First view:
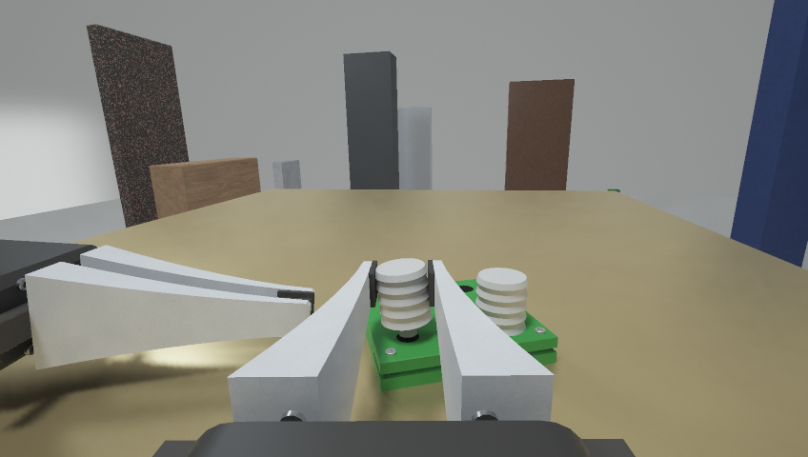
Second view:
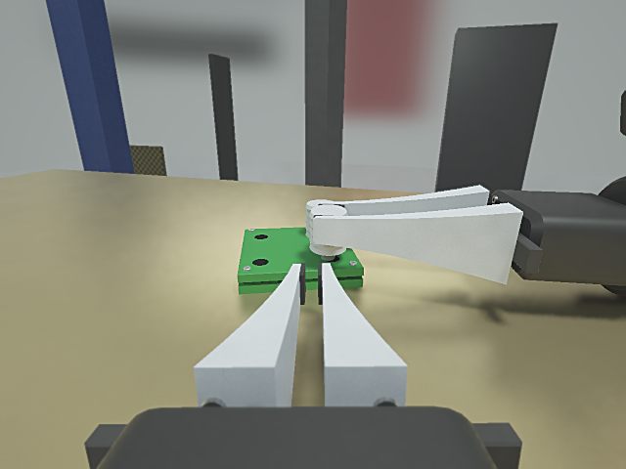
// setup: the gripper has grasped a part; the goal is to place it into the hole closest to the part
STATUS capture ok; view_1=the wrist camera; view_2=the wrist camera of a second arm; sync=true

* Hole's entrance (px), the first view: (407, 336)
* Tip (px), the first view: (408, 332)
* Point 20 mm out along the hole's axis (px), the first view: (407, 295)
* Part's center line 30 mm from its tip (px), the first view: (400, 270)
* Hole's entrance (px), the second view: (331, 258)
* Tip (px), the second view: (327, 257)
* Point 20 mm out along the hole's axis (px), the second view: (332, 229)
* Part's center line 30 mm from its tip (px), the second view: (328, 213)
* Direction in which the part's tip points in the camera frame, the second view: [0.00, 0.90, 0.43]
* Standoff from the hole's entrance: 1 mm
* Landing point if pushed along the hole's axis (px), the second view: (327, 258)
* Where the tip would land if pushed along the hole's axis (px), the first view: (408, 333)

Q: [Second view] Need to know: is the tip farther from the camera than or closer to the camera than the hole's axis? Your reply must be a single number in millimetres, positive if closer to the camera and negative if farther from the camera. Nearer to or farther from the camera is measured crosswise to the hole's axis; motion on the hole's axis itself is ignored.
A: 0

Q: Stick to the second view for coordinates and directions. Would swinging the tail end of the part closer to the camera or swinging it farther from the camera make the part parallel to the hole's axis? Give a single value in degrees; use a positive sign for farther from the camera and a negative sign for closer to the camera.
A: 6

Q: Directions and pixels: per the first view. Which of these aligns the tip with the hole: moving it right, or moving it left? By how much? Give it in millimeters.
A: 0 mm
